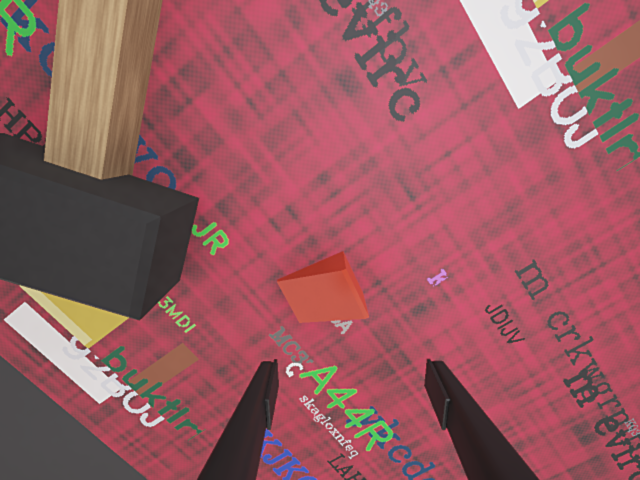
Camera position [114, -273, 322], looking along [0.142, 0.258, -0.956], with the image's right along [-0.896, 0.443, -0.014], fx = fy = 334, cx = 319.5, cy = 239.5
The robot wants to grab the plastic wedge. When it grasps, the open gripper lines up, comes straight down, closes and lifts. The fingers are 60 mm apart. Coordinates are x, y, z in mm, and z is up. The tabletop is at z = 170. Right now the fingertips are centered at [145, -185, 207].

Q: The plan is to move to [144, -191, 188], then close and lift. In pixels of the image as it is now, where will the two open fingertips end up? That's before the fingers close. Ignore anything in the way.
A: [279, 335] and [410, 334]

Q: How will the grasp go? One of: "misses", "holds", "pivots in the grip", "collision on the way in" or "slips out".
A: misses
